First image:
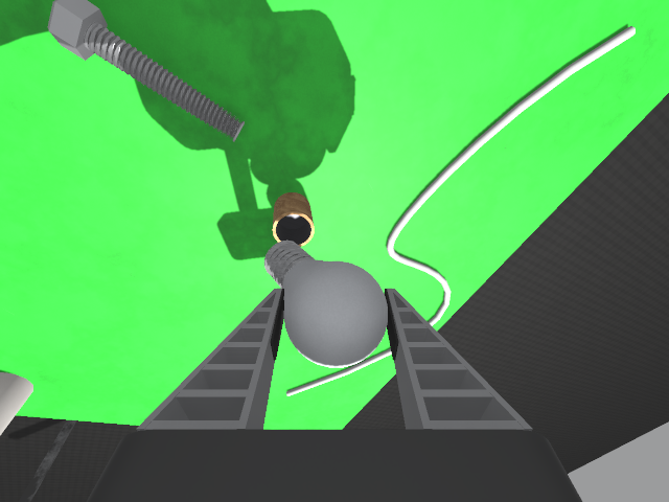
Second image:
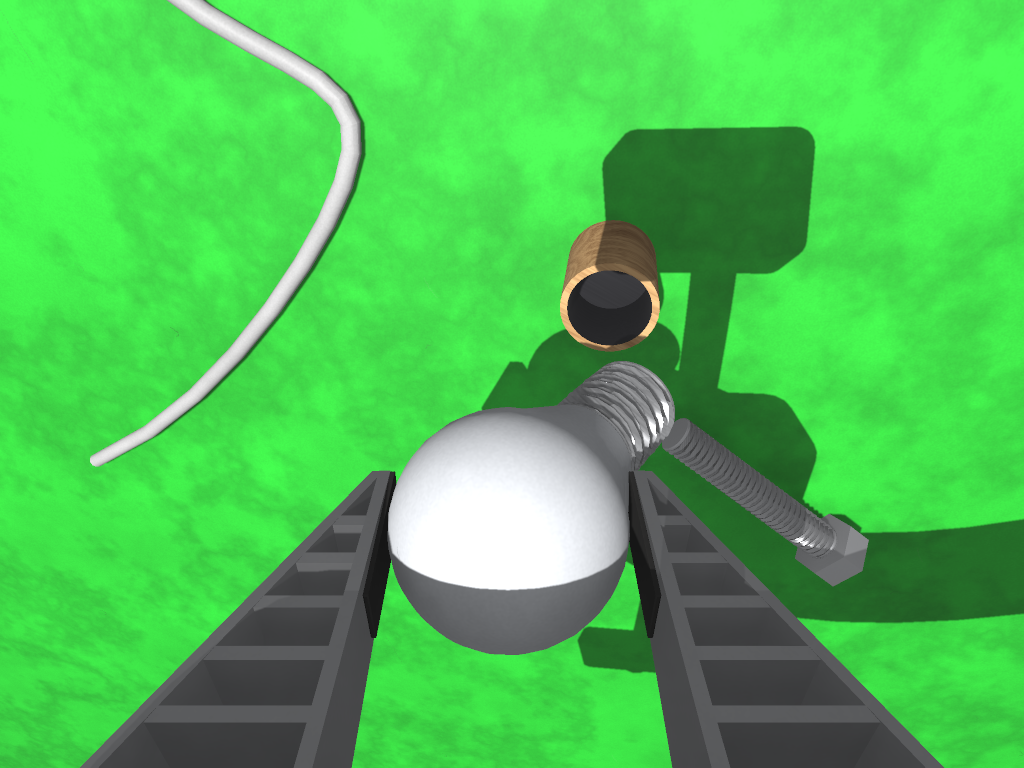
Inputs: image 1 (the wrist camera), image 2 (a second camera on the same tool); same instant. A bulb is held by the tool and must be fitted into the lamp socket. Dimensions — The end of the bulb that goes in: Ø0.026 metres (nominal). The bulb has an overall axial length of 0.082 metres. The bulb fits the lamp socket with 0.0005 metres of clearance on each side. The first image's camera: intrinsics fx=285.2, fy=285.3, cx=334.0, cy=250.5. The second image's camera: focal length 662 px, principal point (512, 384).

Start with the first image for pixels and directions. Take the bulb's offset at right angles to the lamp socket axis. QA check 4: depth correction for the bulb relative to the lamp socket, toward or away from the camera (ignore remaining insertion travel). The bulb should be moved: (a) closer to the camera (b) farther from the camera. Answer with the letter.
b
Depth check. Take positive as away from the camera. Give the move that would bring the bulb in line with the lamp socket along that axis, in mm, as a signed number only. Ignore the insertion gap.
+4.6
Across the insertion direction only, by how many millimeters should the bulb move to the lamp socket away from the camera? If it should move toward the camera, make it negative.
+4.6 mm
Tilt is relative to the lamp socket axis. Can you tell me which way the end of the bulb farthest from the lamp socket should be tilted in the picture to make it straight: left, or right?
Left
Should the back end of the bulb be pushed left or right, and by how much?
Left, 28°
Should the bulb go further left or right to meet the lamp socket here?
right
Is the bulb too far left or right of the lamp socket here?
left
